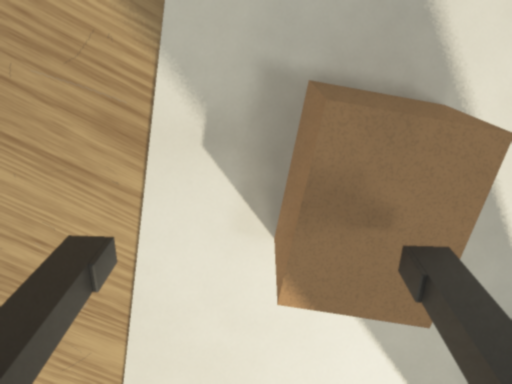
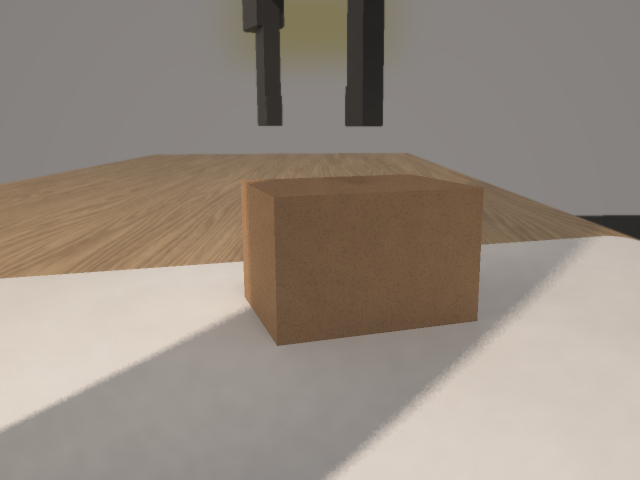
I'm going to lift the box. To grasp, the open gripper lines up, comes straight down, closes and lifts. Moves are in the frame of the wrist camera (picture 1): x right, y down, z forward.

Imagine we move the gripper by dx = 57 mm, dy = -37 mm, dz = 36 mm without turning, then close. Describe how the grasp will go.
It's held firmly, and lifts cleanly.

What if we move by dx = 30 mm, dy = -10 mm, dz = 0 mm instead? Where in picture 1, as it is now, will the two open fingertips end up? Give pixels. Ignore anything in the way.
(210, 218) and (494, 227)

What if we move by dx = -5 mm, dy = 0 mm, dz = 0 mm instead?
(99, 249) and (383, 257)

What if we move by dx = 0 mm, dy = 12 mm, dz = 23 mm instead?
(138, 271) and (376, 278)

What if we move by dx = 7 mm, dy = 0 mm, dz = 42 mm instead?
(169, 234) and (380, 241)
